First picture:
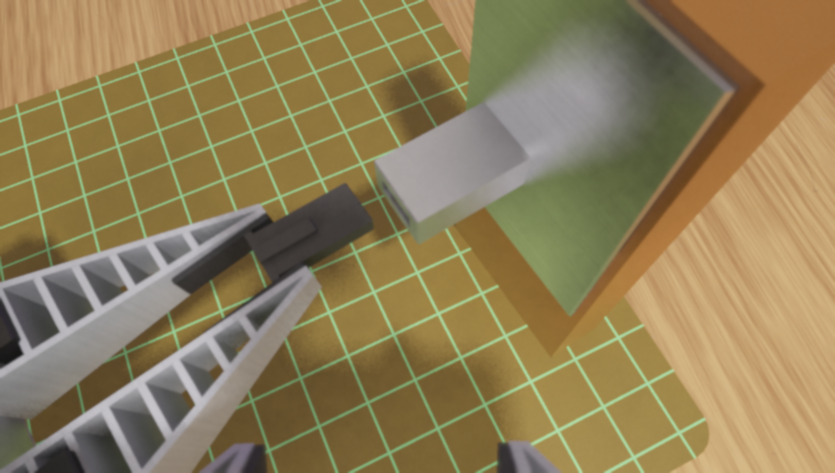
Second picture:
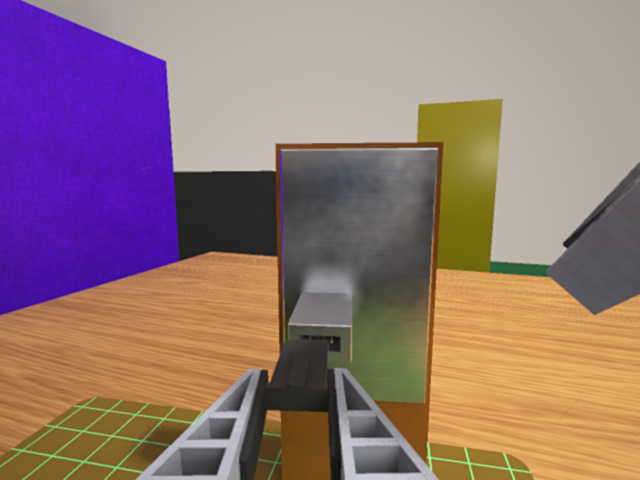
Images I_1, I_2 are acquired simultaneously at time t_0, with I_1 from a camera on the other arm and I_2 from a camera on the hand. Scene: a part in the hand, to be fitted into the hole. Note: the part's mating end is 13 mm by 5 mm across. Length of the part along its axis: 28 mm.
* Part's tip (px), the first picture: (360, 205)
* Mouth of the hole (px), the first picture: (395, 203)
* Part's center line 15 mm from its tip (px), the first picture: (308, 235)
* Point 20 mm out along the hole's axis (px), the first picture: (327, 242)
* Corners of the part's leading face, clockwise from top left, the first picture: (345, 181), (373, 219), (374, 229), (347, 192)
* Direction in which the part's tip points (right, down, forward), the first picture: [0.83, -0.50, 0.25]
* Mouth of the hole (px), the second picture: (319, 343)
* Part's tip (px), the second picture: (307, 347)
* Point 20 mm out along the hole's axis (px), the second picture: (313, 376)
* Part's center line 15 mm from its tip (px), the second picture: (301, 371)
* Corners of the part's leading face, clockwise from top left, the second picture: (285, 338), (328, 339), (328, 355), (285, 354)
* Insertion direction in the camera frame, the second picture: [0.09, -0.16, 0.98]
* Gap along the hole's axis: 0.85 cm
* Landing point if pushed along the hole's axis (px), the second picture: (310, 335)
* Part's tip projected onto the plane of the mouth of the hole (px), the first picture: (388, 189)

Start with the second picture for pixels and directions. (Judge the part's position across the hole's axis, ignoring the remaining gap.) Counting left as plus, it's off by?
3.6 mm

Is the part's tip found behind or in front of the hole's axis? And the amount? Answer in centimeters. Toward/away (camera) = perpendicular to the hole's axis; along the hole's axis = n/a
0.20 cm in front

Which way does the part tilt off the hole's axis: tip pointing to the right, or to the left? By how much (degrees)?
1° left

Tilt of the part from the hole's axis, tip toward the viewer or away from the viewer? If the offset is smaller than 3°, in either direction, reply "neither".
neither

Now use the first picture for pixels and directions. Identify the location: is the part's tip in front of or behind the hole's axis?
In front
